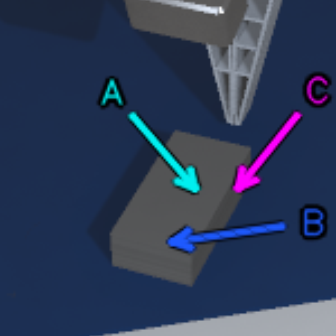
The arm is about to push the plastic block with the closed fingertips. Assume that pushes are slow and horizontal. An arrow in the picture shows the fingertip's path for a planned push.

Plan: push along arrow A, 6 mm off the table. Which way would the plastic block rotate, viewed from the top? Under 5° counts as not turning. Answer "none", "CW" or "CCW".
CW
